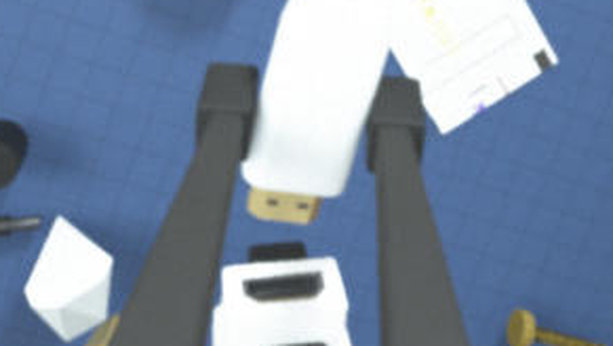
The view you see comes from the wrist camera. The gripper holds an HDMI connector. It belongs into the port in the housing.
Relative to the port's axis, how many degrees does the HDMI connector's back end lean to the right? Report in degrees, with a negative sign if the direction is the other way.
10

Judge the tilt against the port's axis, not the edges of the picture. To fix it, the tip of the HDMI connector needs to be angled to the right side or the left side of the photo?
It needs to be angled to the right side.

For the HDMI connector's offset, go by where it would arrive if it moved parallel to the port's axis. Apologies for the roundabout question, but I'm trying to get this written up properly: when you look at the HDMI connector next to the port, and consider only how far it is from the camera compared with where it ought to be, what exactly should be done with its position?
Move it closer to the camera

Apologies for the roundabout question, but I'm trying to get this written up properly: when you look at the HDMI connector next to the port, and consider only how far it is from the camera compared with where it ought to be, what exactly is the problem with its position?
It's too far from the camera

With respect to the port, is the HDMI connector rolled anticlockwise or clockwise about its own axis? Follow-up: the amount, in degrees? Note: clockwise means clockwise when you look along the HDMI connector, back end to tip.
clockwise, 4°

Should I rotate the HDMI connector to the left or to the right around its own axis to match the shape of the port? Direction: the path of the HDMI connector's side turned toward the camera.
right

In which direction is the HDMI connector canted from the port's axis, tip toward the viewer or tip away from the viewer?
toward

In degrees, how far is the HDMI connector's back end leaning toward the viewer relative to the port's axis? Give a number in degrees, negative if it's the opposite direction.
-3

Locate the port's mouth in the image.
(284, 288)

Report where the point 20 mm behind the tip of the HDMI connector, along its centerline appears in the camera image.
(306, 129)

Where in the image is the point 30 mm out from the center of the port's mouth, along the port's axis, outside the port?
(293, 161)

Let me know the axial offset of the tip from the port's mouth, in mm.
10.7 mm

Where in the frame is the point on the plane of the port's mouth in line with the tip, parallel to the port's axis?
(279, 256)

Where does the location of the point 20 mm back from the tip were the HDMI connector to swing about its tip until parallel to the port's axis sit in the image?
(287, 130)
